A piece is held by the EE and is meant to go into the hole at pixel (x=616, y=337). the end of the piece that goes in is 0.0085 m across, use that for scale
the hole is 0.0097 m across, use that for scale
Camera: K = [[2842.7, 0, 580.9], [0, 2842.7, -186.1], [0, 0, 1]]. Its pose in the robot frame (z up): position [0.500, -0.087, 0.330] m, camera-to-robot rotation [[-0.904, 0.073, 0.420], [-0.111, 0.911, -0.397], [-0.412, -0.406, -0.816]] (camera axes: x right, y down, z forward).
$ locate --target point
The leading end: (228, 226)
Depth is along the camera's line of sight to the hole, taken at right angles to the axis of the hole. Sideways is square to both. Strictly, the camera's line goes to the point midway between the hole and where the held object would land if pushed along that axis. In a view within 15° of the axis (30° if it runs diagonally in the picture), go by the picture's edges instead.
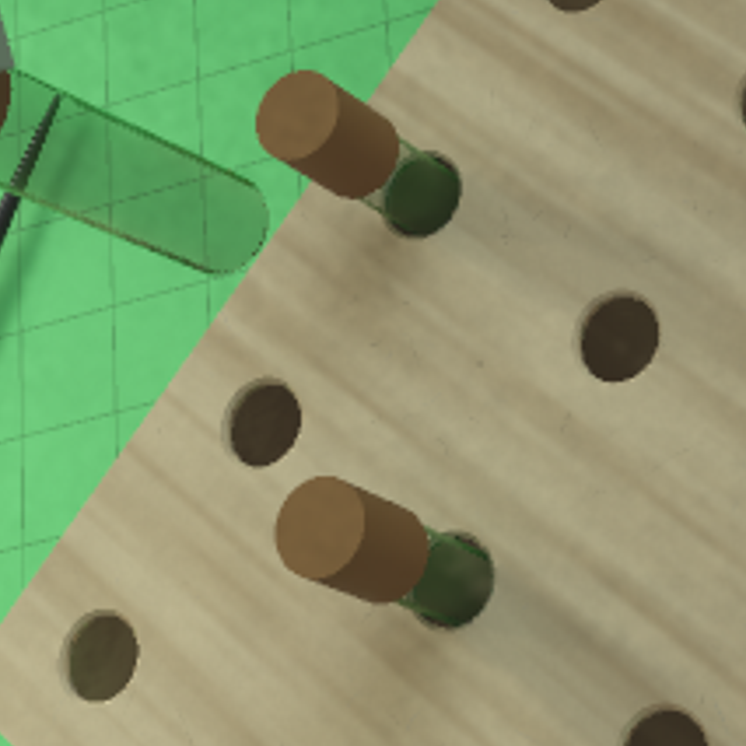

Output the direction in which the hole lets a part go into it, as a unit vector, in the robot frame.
[0.00, 0.00, -1.00]

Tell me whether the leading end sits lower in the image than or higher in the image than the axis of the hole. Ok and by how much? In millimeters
Lower, 9.7 mm

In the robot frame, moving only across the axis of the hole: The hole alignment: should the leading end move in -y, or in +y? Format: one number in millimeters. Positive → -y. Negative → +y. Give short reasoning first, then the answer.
Move down in the image ≈ -9.7 mm, along [0.45, 0.89, 0.00]
Move away from the camera ≈ 8.7 mm, along [0.89, -0.45, 0.00]
y: -9.7 × 0.89 + 8.7 × -0.45 = -12.5 mm
So: +12.5

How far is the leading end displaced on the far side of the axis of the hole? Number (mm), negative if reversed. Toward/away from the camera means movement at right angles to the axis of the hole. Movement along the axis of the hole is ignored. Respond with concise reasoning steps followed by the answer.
Leading end at (228, 226), hole at (616, 337)
Gap along the axis ≈ 84.4 mm
Pushed straight in, it lands at (632, 453)
Its miss has a component of 71.7 px towards the camera
Scale that way ≈ 8.25 px/mm
Offset = 71.7 / 8.25 = 8.7 mm
So: -8.7

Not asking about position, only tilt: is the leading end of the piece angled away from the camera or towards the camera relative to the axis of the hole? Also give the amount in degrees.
Away, 1 degree

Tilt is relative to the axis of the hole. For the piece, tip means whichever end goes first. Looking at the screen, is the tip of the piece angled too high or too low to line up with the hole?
Too high

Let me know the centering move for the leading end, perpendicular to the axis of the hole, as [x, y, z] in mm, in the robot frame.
[3.4, -12.6, 0.0]

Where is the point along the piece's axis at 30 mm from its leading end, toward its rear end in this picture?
(16, 132)

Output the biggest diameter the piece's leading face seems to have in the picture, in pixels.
93 px

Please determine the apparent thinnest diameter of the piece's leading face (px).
75 px

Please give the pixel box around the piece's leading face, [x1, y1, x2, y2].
[189, 182, 268, 272]

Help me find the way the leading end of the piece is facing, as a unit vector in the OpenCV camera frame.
[0.42, 0.35, 0.84]

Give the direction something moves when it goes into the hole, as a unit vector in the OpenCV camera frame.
[0.41, 0.41, 0.82]

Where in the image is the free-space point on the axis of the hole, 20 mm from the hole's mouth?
(538, 288)

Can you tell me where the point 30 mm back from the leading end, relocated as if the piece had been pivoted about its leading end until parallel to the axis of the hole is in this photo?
(21, 110)
